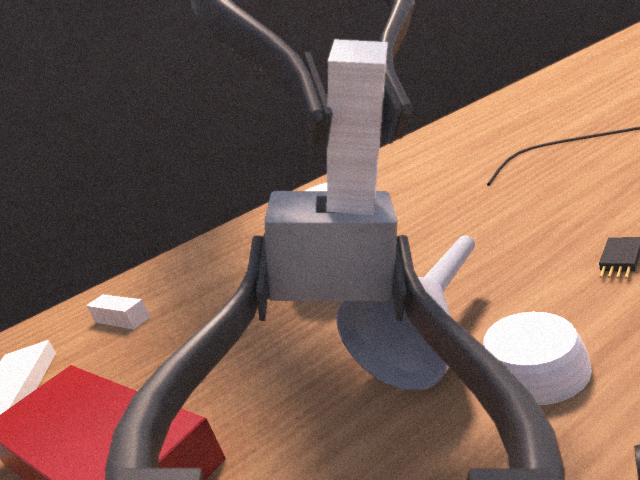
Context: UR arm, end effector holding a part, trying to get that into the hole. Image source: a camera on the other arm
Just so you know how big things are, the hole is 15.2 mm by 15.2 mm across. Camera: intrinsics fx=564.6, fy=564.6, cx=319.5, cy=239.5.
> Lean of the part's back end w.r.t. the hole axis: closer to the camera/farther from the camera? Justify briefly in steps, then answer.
If it were straight, the part would be seen about 69° from end-on
It's seen about 54° from end-on
Its back end leans 69 - 54 = 15° closer to the camera, so its leading end points farther from the camera
Answer: Closer
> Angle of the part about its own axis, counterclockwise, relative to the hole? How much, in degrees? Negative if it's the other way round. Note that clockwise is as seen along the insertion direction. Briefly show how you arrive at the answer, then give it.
Across its leading end, its midline runs from (329, 197) to (374, 201)
Matched to the hole, that would run from (329, 199) to (374, 199)
So it's rolled about 8° clockwise
Answer: -8
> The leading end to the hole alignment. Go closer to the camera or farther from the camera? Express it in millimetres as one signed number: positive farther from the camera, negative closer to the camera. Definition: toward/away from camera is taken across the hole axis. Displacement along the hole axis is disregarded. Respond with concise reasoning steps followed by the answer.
Leading end at (352, 199), hole at (340, 203)
Gap along the axis ≈ 2.3 mm
Pushed straight in, it lands at (351, 206)
Its miss has a component of 2.5 px closer to the camera
Scale that way ≈ 1.15 px/mm
Offset = 2.5 / 1.15 = 2.2 mm
Answer: 2.2
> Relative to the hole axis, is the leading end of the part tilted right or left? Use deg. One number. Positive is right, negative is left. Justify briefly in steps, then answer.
Leading end at (352, 199)
30 mm back along its center line: (356, 111)
If it were straight, that would be at (354, 102)
The difference has a component of 1.6 px right
At about 3.54 px/mm, that's 1.6 / 3.54 = 0.5 mm
Its back end leans asin(0.5 / 30) = 1° that way, so its leading end points left
Answer: -1
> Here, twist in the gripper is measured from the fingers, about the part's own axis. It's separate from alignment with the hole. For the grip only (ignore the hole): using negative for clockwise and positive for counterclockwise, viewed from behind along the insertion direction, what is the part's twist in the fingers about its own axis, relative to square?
-22°
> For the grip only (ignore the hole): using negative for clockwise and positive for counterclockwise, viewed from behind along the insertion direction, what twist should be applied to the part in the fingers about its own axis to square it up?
22°
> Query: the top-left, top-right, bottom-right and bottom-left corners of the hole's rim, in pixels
(316, 195), (362, 195), (365, 212), (315, 212)
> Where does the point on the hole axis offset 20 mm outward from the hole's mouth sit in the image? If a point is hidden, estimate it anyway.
(341, 141)
